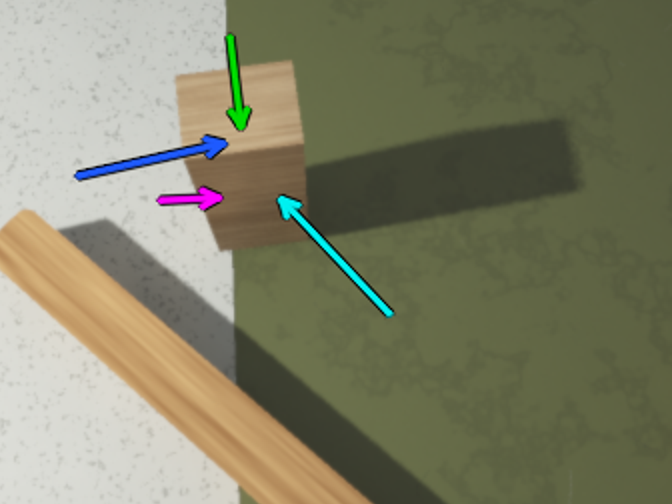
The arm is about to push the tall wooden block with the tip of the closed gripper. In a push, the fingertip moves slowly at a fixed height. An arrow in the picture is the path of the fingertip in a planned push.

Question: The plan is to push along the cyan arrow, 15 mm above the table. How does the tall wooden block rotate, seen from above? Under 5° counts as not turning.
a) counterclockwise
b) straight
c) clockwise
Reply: a
